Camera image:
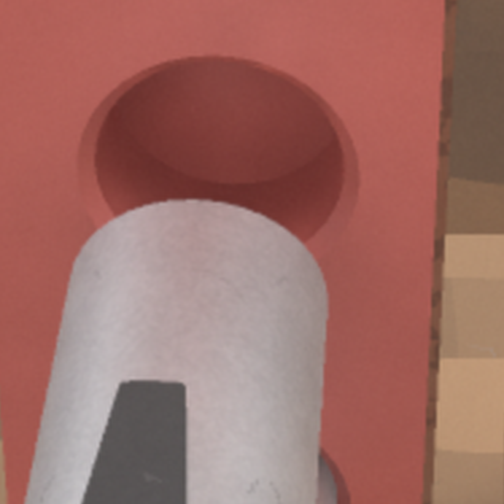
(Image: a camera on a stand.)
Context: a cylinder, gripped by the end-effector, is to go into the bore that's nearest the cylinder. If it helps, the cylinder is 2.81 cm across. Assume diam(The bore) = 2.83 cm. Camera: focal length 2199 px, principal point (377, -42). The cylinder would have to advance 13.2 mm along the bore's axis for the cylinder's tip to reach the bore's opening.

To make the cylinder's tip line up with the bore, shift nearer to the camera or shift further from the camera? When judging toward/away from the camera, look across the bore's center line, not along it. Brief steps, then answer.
Leading end at (198, 297), bore at (218, 176)
Gap along the axis ≈ 13.2 mm
Pushed straight in, it lands at (209, 225)
Its miss has a component of 50.6 px further from the camera
Scale that way ≈ 7.2 px/mm
Offset = 50.6 / 7.2 = 7.0 mm
Answer: nearer

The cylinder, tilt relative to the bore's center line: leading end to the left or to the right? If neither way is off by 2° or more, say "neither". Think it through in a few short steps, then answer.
Leading end at (198, 297)
10 mm back along its center line: (190, 364)
If it were straight, that would be at (189, 357)
The difference has a component of 1.3 px to the right
At about 9.55 px/mm, that's 1.3 / 9.55 = 0.1 mm
Its back end leans asin(0.1 / 10) = 1° that way, so its leading end points to the left
Answer: neither

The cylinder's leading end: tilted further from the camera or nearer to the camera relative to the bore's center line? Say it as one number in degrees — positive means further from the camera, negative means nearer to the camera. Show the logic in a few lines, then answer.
Leading end at (198, 297)
10 mm back along its center line: (190, 364)
If it were straight, that would be at (189, 357)
The difference has a component of 6.9 px further from the camera
At about 7.43 px/mm, that's 6.9 / 7.43 = 0.9 mm
Its back end leans asin(0.9 / 10) = 5° that way, so its leading end points nearer to the camera
Answer: -5
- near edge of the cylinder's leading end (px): (213, 201)
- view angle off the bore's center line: 35°
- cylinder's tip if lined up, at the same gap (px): (207, 246)
